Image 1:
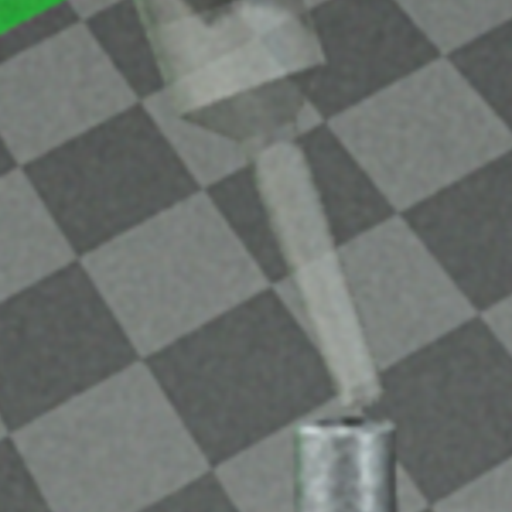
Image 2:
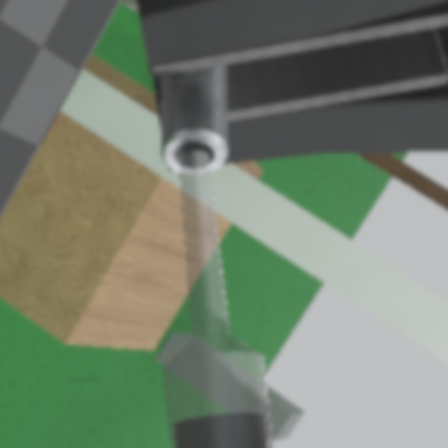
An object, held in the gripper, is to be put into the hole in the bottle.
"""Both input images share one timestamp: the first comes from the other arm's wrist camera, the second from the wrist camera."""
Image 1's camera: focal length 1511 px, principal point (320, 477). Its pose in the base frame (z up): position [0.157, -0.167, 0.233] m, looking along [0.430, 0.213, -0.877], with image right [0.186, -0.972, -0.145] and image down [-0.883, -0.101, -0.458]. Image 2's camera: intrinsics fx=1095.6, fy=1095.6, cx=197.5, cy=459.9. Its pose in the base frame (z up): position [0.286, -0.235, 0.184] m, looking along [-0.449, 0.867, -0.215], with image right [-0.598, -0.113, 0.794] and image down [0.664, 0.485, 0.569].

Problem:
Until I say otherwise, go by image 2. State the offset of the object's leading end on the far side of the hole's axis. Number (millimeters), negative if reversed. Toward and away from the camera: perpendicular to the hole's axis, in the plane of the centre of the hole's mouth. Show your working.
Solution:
Image 2: tip at (193, 157), hole at (194, 155)
Image 1: tip at (363, 401), hole at (344, 422)
Let g be the gap along the axis, d the offset away from image 2's camera, and s the offset to the right in image 2
s ≈ -0.1 mm
In image 2 it looks 0.2 mm out along the axis: 0.76 g + 0.64 d = 0.2
In image 1 it looks 1.5 mm across the axis (right is positive): -0.99 d - 0.11 s = 1.5
Solving: g = 1.5 mm, d = -1.5 mm
So: -1.5
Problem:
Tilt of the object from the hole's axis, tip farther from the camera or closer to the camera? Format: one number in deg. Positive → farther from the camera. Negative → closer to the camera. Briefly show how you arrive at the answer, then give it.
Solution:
If it were straight, the object would be seen about 50° from end-on
It's seen about 68° from end-on
Its rear end leans 68 - 50 = 18° farther from the camera, so its tip points closer to the camera
So: -18
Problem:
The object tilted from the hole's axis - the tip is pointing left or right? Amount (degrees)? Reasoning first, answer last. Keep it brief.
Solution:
Tip at (193, 157)
30 mm back along its center line: (219, 424)
If it were straight, that would be at (193, 397)
The difference has a component of 27.3 px right
At about 9.66 px/mm, that's 27.3 / 9.66 = 2.8 mm
Its rear end leans asin(2.8 / 30) = 5° that way, so its tip points left
So: 5° left
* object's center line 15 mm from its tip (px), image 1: (292, 203)
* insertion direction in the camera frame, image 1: [0.02, 0.98, 0.18]
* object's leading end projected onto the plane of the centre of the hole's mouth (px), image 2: (193, 146)
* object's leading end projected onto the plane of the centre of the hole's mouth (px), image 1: (364, 422)
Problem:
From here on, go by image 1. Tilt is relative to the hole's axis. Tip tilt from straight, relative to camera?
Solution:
4° away from the camera.
